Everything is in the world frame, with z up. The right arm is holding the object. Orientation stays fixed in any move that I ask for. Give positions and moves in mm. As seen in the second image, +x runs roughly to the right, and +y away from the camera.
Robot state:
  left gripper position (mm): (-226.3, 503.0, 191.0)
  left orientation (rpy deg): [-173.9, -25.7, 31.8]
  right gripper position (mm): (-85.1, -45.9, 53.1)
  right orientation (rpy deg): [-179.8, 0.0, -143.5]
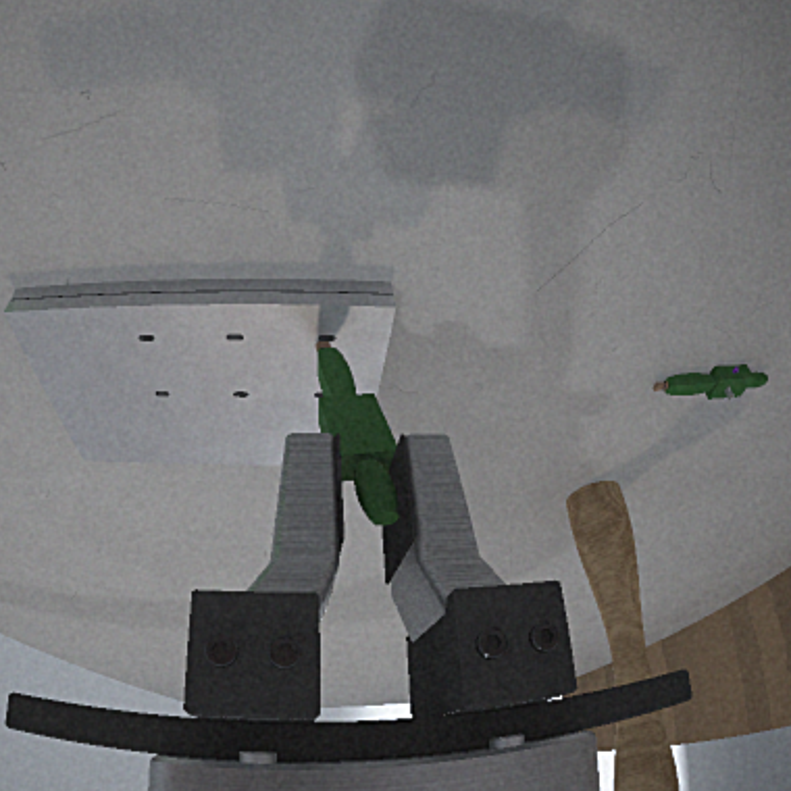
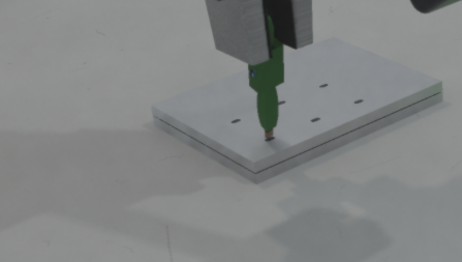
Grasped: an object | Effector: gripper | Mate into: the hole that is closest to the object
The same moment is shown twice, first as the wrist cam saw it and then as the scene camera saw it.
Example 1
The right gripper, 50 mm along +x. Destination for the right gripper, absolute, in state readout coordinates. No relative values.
(-35.1, -45.9, 53.1)
